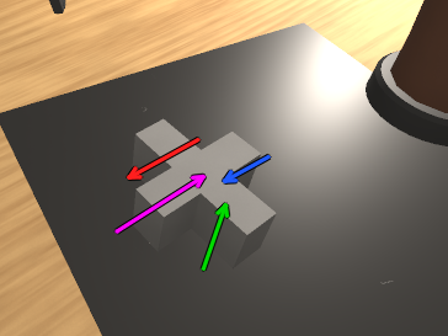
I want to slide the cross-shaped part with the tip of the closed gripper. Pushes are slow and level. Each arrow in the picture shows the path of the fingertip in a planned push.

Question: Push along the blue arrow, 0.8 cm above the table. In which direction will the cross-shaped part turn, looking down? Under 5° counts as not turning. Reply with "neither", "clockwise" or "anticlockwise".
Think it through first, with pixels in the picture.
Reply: The push goes from (268, 156) to (224, 181).
In the picture, it goes mostly left.
The center of mass is at (196, 189). Projected to the push's height, it's at (193, 198).
The push's line passes through the center of mass.
Pushing left, through the center of mass, slides it with almost no turn.
Answer: neither
